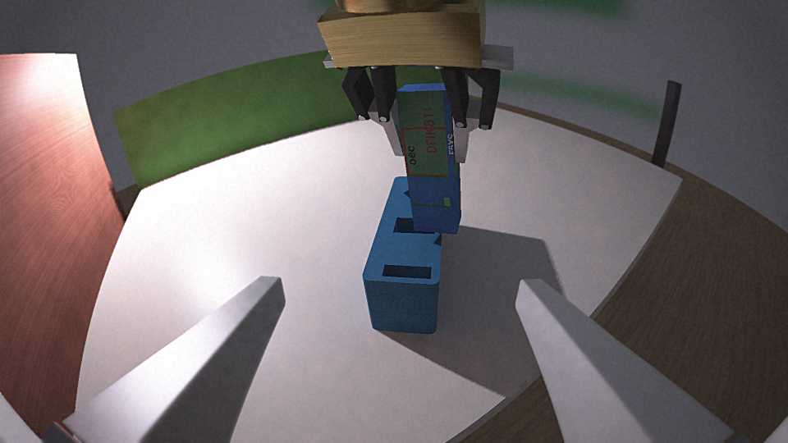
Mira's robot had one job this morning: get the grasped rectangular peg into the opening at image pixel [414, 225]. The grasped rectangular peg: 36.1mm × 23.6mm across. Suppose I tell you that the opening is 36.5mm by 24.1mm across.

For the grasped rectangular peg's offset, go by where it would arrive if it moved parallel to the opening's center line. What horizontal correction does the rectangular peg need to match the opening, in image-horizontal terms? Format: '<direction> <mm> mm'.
left 20.7 mm

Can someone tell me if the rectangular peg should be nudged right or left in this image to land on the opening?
It should be nudged left.

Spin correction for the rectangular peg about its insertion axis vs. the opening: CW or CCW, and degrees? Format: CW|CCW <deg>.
CCW 11.0

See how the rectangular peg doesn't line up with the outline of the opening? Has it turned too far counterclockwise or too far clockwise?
clockwise

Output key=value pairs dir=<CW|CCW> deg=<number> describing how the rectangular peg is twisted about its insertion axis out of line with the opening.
dir=CW deg=11.0

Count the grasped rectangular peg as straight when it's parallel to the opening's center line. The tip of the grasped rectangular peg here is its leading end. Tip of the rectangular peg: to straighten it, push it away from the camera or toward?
Toward

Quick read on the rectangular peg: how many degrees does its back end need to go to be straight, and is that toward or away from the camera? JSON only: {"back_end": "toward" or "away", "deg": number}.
{"back_end": "away", "deg": 3.1}

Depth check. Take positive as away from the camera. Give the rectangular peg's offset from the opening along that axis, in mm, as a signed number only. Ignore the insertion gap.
-11.9

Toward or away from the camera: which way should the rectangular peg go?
Away from the camera

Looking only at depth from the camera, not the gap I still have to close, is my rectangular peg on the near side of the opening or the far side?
It's on the near side.

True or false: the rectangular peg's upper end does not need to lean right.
false

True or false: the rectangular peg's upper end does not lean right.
true

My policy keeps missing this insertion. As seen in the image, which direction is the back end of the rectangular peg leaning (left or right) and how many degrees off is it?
Left, 4.5 degrees
